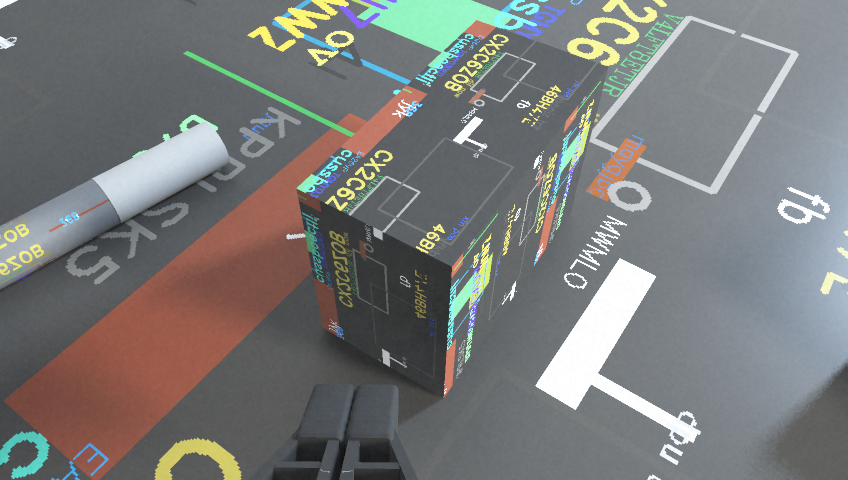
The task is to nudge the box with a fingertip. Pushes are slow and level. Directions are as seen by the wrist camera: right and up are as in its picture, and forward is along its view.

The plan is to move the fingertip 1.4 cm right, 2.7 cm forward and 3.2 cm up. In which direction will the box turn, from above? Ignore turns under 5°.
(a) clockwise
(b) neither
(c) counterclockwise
b

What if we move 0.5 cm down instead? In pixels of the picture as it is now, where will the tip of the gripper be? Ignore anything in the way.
(356, 448)

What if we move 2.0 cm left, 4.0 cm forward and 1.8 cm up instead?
(294, 312)
